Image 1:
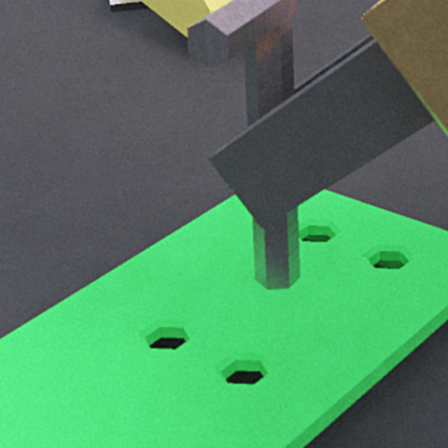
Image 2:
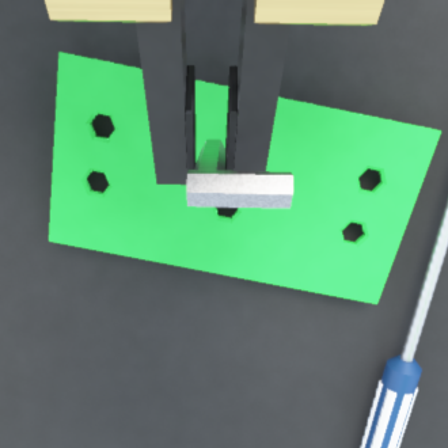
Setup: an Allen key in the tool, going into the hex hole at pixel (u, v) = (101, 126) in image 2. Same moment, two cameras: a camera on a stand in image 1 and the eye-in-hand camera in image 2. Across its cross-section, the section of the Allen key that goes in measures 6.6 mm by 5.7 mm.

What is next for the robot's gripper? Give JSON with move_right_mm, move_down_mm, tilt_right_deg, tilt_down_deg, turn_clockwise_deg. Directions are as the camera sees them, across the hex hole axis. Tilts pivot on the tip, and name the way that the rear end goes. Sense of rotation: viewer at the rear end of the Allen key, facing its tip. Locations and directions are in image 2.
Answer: {"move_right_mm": -30.2, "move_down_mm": -4.2, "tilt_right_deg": 0, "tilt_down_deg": 0, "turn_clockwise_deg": 10}
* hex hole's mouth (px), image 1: (388, 256)
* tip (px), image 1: (277, 280)
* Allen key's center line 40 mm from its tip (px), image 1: (267, 21)
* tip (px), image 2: (213, 150)
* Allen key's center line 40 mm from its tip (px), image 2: (207, 185)
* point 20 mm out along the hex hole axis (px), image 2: (83, 136)
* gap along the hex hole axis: 11.8 mm
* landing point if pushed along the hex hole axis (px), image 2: (214, 144)
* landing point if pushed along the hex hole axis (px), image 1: (280, 349)
